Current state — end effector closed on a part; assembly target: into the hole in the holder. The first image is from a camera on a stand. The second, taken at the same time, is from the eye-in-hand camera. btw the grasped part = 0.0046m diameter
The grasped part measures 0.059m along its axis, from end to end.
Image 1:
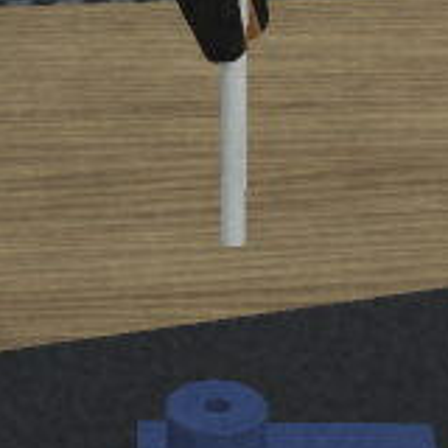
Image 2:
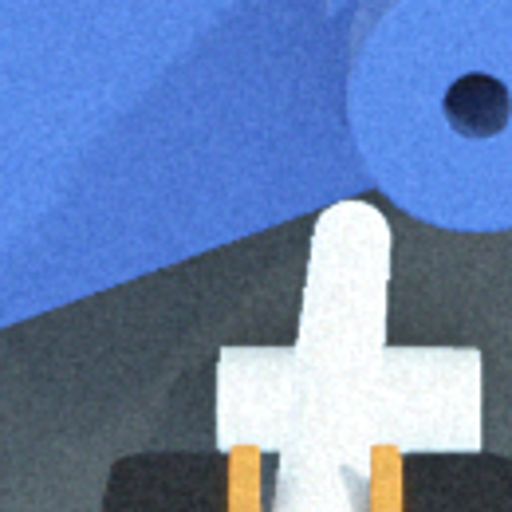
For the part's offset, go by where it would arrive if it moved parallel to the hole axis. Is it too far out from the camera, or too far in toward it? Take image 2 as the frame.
Too far in toward the camera, 1 mm.
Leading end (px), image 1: (232, 241)
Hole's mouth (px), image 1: (216, 405)
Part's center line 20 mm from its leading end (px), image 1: (233, 142)
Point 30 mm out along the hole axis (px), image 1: (215, 259)
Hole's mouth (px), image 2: (477, 107)
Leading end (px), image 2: (351, 238)
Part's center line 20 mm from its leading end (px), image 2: (338, 361)
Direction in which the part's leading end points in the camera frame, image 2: [0.05, -0.12, 0.99]
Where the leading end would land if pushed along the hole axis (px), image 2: (354, 103)
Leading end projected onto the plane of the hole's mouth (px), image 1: (233, 382)
